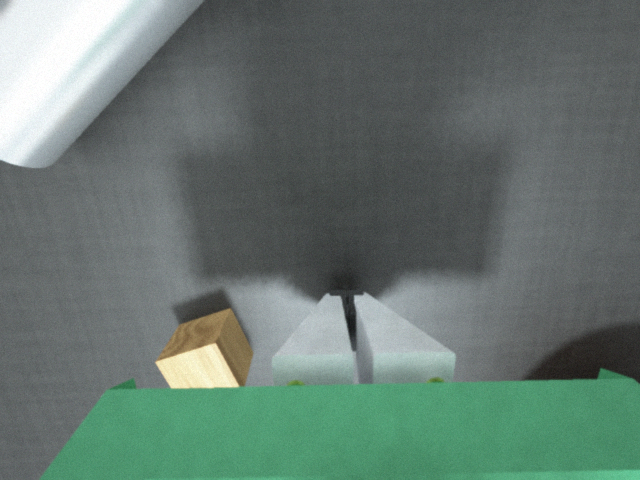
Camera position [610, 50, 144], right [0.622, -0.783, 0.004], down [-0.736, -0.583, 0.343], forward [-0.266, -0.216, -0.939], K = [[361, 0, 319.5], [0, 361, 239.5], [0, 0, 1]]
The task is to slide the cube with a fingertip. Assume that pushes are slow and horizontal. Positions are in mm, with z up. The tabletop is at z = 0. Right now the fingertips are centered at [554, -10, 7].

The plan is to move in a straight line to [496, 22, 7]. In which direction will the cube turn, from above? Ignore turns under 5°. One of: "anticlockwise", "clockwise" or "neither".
clockwise
